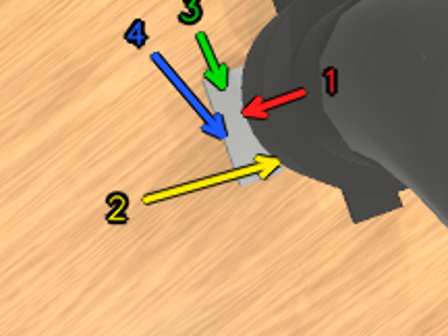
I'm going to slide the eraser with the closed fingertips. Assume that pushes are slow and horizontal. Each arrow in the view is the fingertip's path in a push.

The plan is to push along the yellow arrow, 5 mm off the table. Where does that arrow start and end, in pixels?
From (146, 199) to (276, 162)

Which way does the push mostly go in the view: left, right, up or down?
right

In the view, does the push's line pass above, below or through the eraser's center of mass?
Below it

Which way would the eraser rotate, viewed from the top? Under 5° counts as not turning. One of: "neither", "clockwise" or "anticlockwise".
anticlockwise
